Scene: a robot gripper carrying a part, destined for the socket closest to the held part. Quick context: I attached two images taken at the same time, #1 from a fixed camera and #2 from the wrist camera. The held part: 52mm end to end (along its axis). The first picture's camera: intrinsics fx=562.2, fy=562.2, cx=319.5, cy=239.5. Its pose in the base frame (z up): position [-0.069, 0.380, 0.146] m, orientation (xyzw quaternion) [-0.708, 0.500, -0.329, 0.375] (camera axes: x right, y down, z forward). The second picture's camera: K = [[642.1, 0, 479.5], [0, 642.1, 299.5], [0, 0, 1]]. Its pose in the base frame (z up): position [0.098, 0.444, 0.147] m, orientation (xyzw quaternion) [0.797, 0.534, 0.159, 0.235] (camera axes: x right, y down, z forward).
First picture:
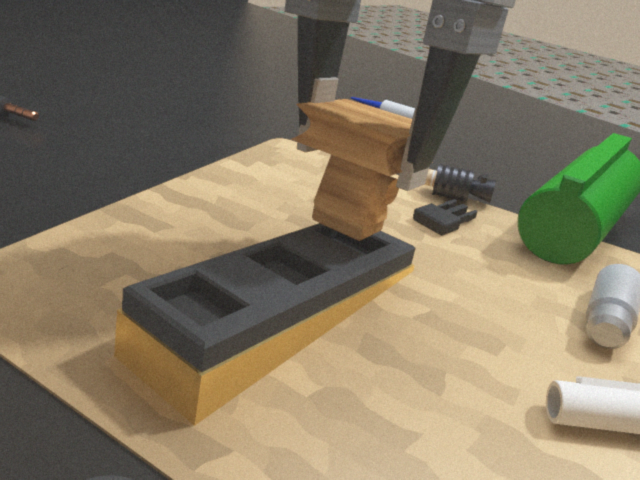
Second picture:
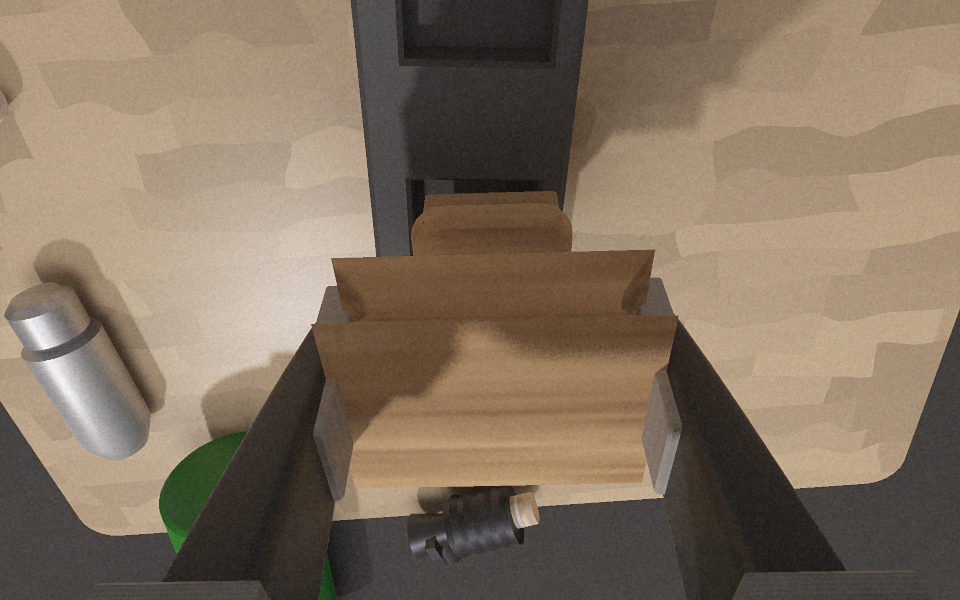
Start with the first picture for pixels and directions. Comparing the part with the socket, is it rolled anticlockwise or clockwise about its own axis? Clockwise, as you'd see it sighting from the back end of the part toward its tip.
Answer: Anticlockwise
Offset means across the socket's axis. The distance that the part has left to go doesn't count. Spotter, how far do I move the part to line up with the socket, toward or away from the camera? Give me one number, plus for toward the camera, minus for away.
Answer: +1.2 mm
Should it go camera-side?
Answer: Yes.
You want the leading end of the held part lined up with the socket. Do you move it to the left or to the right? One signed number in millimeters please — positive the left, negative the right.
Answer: -3.8
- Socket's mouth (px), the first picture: (352, 236)
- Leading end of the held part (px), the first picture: (346, 225)
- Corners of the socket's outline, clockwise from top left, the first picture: (316, 230), (342, 221), (388, 243), (364, 253)
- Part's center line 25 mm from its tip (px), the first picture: (357, 174)
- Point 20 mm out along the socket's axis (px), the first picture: (361, 197)
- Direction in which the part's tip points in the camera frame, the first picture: [-0.17, 0.89, 0.41]
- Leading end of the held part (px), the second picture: (491, 229)
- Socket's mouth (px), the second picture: (474, 222)
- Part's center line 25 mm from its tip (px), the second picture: (493, 303)
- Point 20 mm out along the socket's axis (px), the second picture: (473, 276)
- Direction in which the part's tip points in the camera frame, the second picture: [0.00, -0.64, 0.77]
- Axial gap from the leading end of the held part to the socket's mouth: 4.4 mm
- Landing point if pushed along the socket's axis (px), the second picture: (491, 218)
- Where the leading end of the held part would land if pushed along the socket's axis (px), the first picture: (344, 234)
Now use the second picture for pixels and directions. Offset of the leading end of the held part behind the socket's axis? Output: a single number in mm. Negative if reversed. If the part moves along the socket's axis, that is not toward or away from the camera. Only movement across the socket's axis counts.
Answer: -0.9
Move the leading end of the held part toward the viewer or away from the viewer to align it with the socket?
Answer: Away
